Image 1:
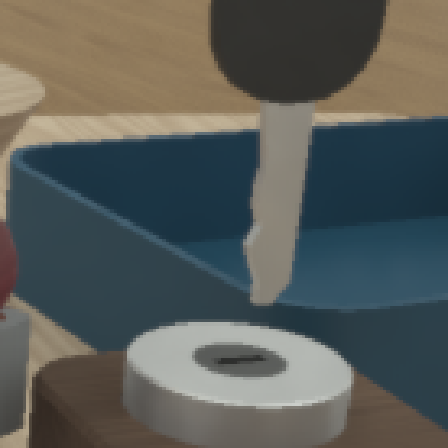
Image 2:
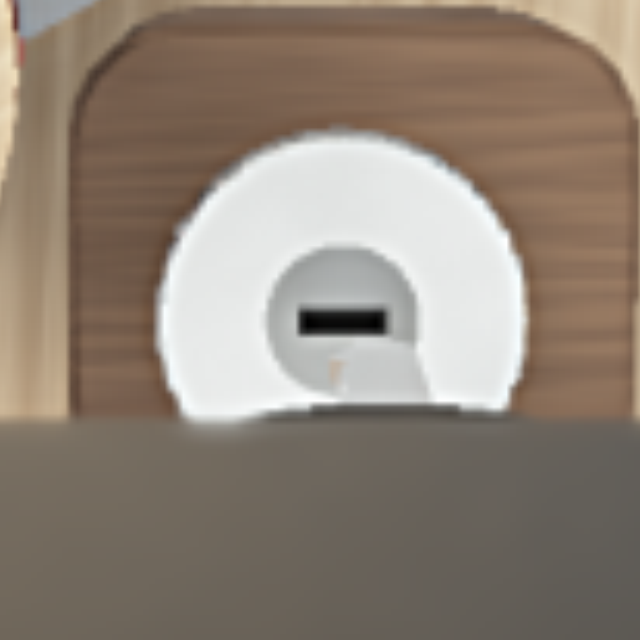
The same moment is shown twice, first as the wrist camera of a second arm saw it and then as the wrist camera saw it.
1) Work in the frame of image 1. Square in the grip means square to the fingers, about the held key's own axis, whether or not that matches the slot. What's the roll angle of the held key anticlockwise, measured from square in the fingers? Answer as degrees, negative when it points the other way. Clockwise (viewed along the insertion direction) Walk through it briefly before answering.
Across its leading end, its midline runs from [253, 302] to [267, 301]
Square in the fingers, that would run from [253, 302] to [267, 301]
So it's rolled about 0°
Answer: 0
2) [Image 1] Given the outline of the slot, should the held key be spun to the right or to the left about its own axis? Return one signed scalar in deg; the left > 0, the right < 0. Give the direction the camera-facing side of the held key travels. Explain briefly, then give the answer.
Across its leading end, its midline runs from [253, 302] to [267, 301]
Matched to the slot, that would run from [253, 302] to [267, 301]
So it's rolled about 0°
Answer: 0
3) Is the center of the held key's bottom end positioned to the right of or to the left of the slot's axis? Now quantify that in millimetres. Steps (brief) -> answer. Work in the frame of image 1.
Leading end at [260, 302], slot at [239, 360]
Gap along the axis ≈ 8.7 mm
Pushed straight in, it lands at [252, 361]
Its miss has a component of 13.0 px to the right
Scale that way ≈ 7.19 px/mm
Offset = 13.0 / 7.19 = 1.8 mm
Answer: 1.8 mm right
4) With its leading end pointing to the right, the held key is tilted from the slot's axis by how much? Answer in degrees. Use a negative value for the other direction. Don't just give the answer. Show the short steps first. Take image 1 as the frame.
Leading end at [260, 302]
30 mm back along its center line: [289, 82]
If it were straight, that would be at [289, 82]
The difference has a component of 0.0 px to the right
At about 7.8 px/mm, that's 0.0 / 7.8 = 0.0 mm
Its rear end leans asin(0.0 / 30) = 0° that way
Answer: 0
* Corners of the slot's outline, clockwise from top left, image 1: [211, 359], [259, 355], [267, 360], [219, 365]
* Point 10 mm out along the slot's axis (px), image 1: [248, 292]
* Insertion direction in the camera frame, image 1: [-0.06, 0.89, 0.46]
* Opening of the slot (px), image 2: [342, 321]
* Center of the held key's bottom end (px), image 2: [366, 349]
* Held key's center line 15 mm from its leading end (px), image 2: [375, 386]
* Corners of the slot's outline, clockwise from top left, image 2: [297, 308], [387, 308], [387, 334], [297, 334]
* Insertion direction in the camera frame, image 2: [0.00, -0.11, 0.99]
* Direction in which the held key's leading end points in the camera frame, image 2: [0.00, -0.11, 0.99]
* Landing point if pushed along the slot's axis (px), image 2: [362, 329]
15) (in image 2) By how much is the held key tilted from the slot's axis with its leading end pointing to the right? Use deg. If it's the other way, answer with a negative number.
0
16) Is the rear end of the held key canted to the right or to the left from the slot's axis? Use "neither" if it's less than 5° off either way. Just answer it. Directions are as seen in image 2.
neither
